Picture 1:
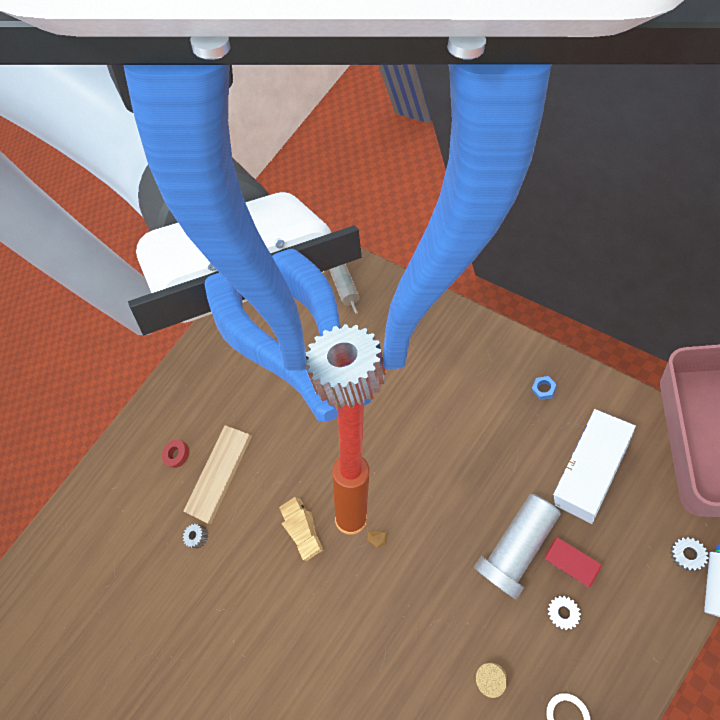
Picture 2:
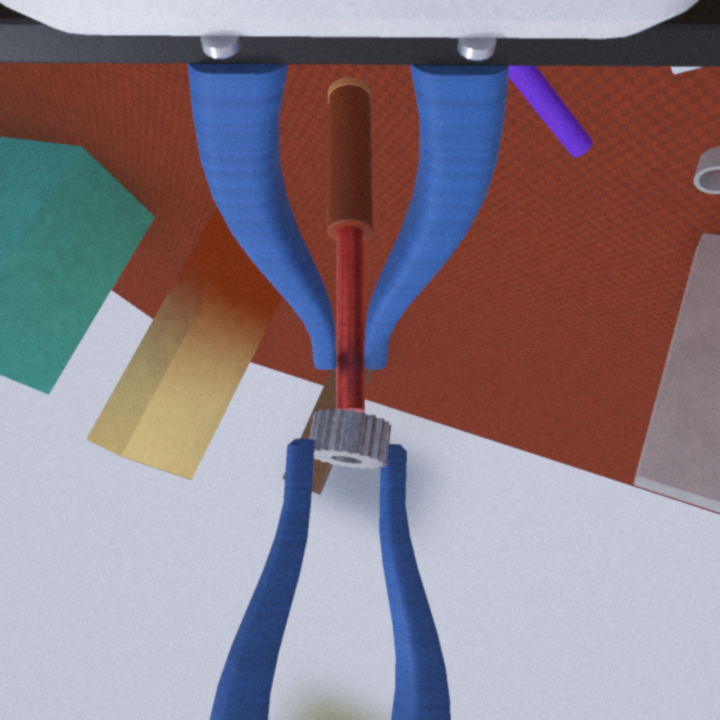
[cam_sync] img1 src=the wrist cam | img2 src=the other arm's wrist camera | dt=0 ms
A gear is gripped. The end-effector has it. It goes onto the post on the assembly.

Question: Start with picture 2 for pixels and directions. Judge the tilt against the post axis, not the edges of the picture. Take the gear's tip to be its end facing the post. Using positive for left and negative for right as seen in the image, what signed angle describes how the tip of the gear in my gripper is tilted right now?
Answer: -9°

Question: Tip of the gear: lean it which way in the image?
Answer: Left

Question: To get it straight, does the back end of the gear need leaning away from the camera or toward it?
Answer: Away from the camera

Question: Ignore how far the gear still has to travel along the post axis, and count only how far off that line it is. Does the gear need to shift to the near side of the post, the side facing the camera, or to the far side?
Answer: far
